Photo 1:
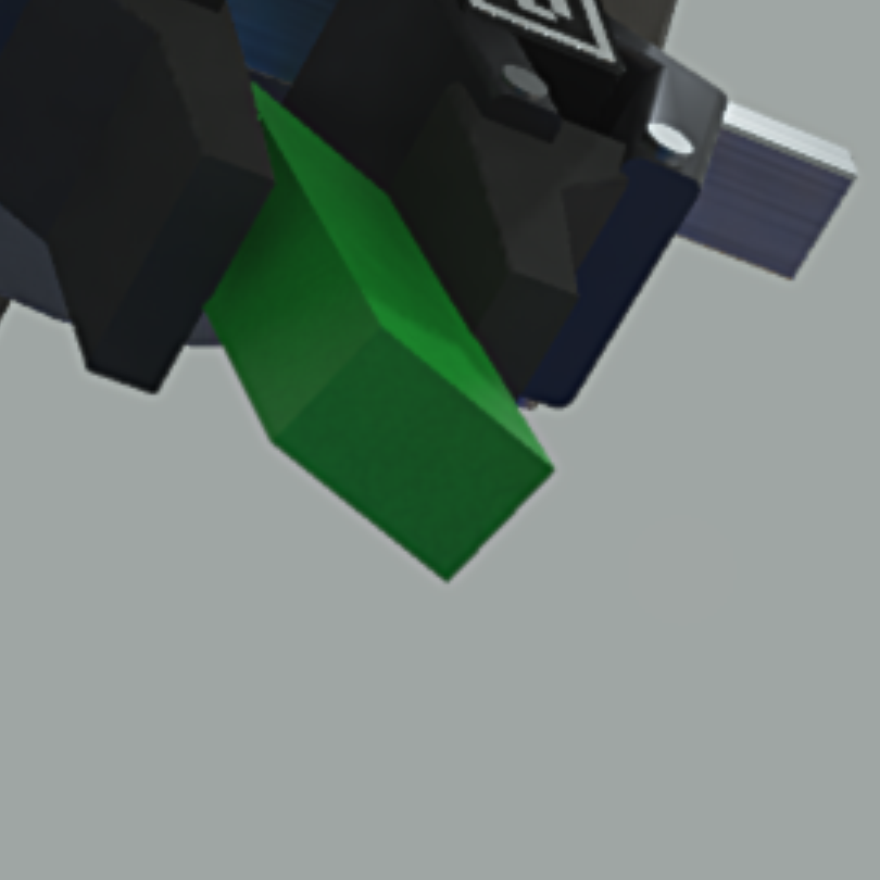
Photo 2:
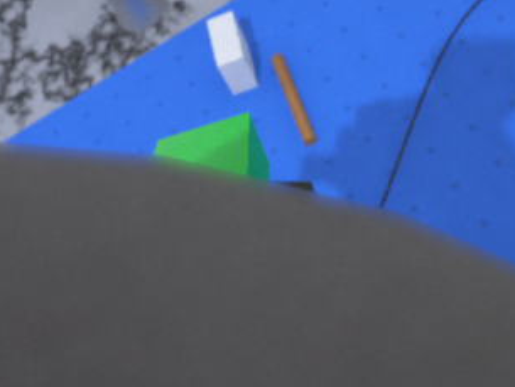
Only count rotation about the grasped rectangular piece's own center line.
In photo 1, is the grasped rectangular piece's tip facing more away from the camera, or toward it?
Toward
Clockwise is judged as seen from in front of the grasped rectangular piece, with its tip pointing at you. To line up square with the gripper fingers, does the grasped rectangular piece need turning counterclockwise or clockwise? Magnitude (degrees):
18° counterclockwise
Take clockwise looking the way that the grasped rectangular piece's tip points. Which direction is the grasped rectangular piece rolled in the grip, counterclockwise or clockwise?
Counterclockwise
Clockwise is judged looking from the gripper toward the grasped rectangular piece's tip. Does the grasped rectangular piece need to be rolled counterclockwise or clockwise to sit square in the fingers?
Clockwise
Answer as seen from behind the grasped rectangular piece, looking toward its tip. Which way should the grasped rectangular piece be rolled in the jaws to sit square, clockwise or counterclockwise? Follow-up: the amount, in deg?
18° clockwise
